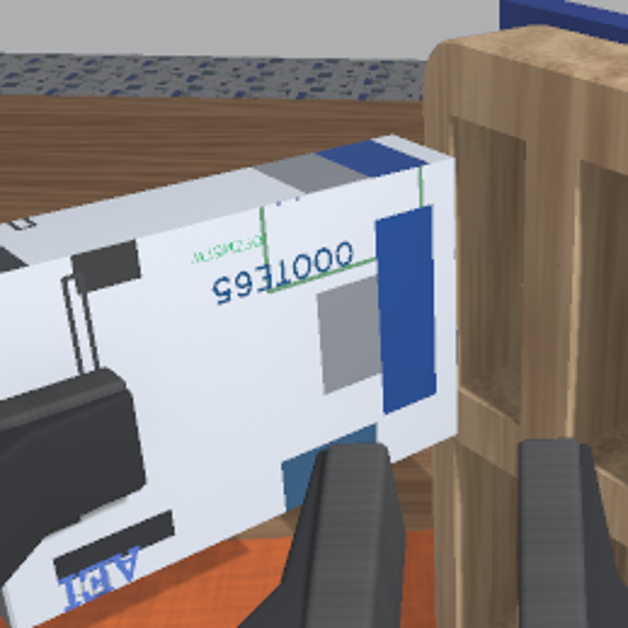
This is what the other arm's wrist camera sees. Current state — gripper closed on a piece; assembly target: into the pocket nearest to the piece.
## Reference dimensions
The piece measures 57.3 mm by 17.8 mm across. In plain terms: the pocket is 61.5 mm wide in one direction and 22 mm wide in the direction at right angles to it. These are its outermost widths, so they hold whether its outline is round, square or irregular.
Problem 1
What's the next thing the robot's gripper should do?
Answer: It's lined up and straight, so push it straight in.
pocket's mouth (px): [486, 275]
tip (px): [428, 288]
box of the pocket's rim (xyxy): [449, 114, 525, 426]
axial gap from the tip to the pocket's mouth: 14.8 mm
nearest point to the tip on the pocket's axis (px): [428, 295]
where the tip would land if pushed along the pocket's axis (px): [486, 269]
